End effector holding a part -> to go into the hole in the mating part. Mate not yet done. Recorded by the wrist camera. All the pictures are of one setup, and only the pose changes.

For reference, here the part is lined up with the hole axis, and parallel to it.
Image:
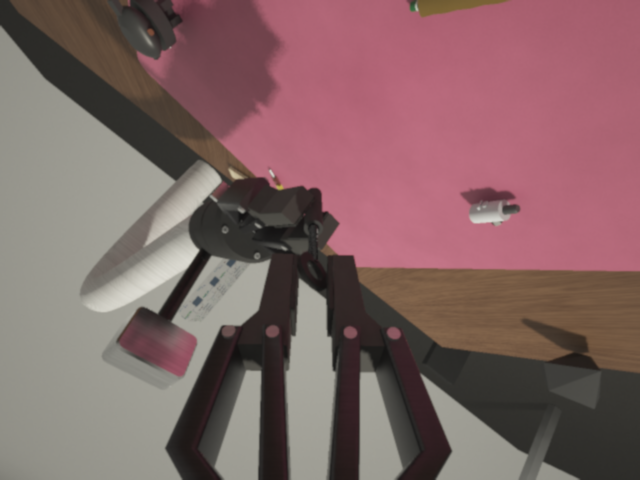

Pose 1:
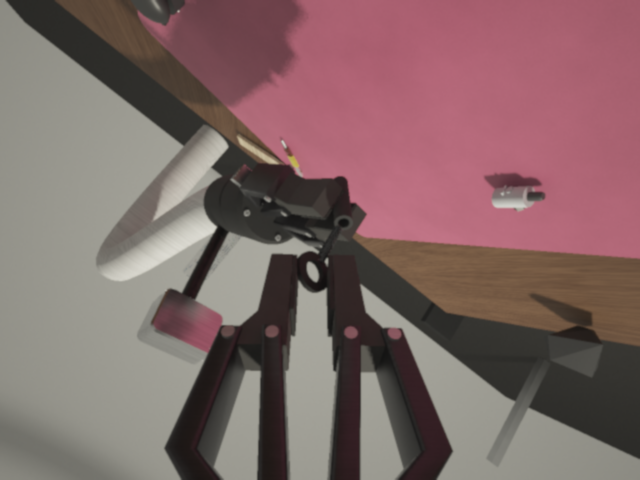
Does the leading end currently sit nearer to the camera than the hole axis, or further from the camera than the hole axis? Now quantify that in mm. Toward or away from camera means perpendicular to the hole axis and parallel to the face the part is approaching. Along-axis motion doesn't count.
1.0 mm nearer

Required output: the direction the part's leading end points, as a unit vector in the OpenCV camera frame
[0.36, -0.57, 0.74]

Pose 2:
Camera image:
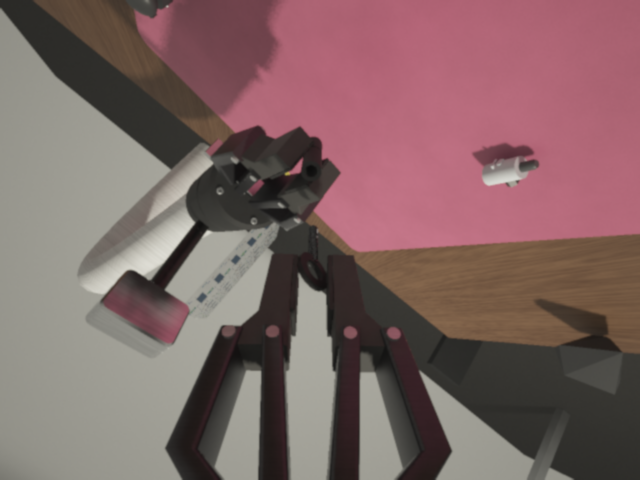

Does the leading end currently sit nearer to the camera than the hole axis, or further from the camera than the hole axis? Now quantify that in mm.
31.5 mm further

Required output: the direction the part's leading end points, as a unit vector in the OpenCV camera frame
[0.00, -0.58, 0.82]

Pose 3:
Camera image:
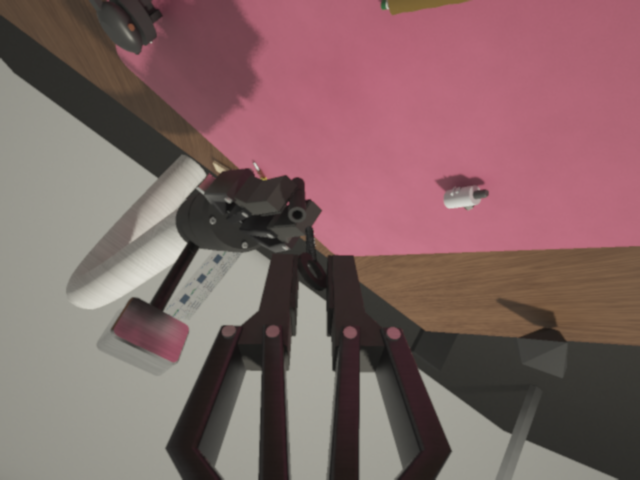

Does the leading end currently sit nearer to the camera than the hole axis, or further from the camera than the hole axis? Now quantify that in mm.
0.6 mm further

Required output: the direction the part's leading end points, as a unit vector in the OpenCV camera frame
[-0.06, -0.56, 0.83]

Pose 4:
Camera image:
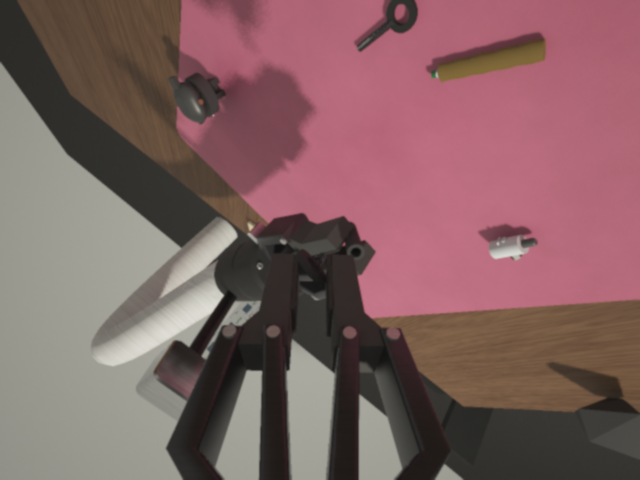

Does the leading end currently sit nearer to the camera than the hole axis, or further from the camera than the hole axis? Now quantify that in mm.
5.3 mm nearer

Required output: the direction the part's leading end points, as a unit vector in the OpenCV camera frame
[0.14, -0.10, 0.98]

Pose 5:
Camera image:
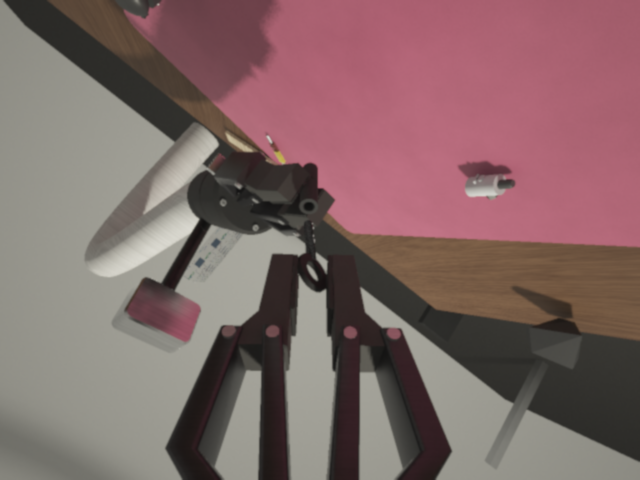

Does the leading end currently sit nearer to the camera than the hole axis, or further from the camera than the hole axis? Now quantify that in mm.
2.8 mm further

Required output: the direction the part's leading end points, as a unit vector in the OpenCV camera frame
[-0.07, -0.66, 0.75]
